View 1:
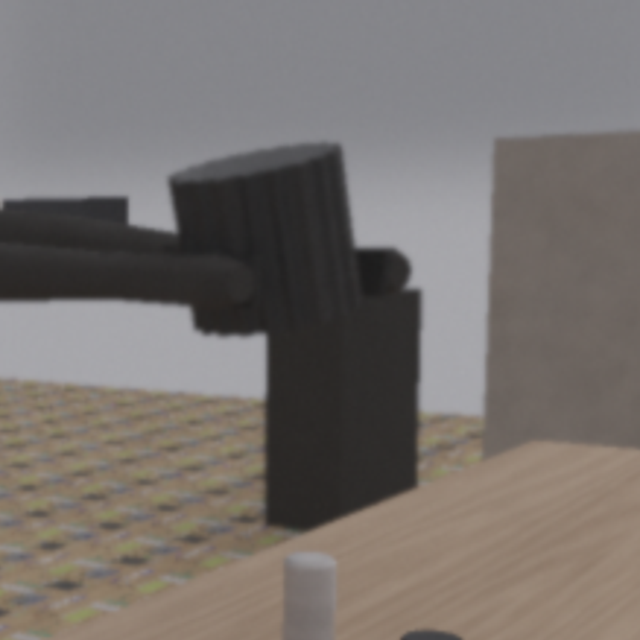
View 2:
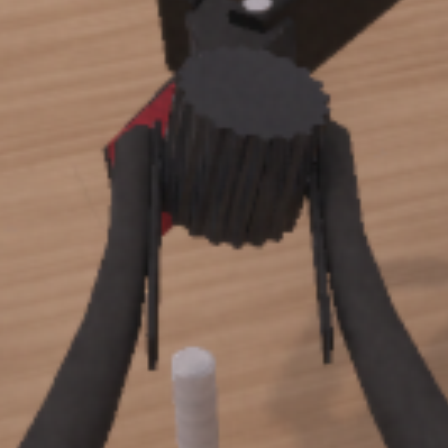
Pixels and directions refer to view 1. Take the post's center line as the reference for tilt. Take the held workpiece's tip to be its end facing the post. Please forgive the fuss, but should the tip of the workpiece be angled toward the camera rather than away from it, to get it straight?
Yes
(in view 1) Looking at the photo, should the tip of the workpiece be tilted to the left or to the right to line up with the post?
To the left.
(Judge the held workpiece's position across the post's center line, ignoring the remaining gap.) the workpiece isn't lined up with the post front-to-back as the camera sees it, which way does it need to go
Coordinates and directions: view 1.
back, away from the camera
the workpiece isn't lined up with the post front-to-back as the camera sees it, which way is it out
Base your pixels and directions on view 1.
forward, toward the camera
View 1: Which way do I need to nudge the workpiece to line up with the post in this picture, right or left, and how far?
Right, 3.4 mm
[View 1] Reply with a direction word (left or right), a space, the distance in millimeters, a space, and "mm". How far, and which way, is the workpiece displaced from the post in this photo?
left 3.4 mm
